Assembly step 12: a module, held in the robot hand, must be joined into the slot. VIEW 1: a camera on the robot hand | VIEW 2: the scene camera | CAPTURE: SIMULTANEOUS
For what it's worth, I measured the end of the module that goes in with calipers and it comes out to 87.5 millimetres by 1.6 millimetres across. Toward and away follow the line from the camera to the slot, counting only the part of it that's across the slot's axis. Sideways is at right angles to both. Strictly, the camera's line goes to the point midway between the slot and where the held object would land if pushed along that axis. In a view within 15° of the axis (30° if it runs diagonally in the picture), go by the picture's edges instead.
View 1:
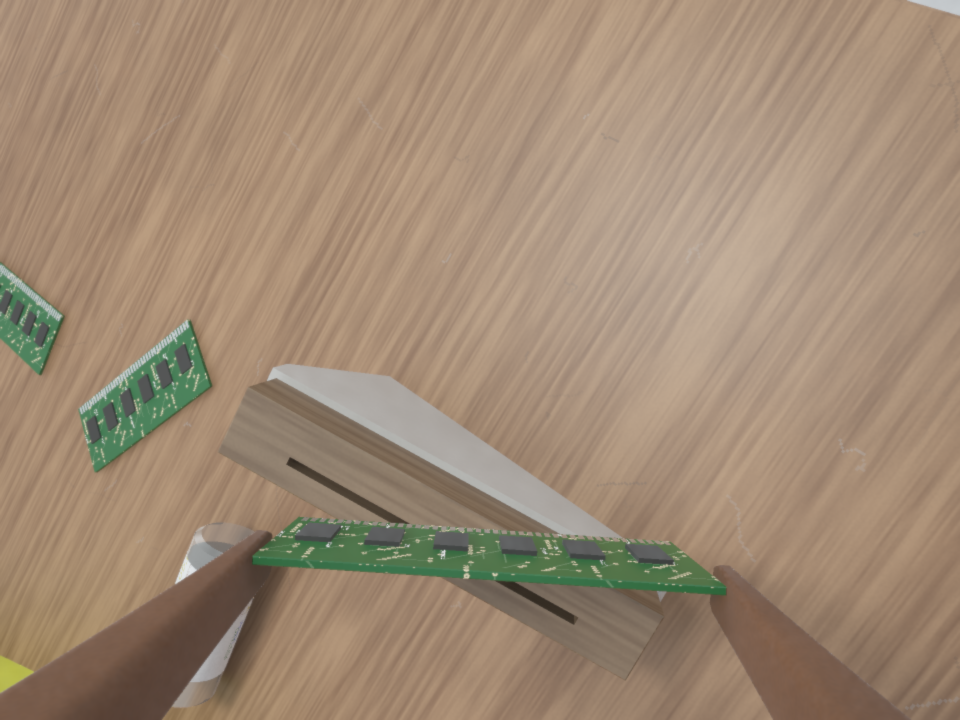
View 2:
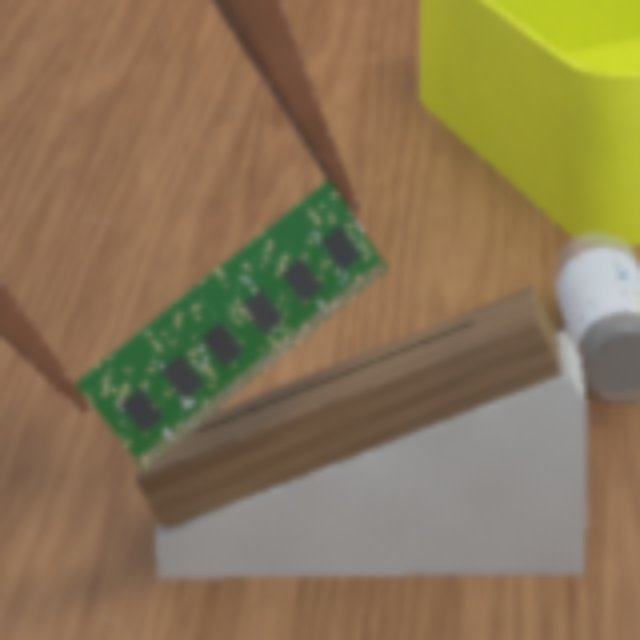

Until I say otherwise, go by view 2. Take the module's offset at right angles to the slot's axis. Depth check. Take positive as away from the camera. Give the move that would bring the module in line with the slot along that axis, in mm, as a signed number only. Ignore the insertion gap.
+13.1
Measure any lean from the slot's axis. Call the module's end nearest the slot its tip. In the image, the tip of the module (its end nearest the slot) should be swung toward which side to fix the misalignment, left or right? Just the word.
left
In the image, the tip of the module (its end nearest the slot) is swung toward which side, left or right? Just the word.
right
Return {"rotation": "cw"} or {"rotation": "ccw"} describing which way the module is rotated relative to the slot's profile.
{"rotation": "ccw"}
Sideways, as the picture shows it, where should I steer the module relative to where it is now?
Further right
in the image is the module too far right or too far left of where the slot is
too far left
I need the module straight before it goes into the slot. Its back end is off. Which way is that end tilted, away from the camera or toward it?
Toward the camera.
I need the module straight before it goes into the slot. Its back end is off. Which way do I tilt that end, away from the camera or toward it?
Away from the camera.
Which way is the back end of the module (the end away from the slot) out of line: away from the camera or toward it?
Toward it
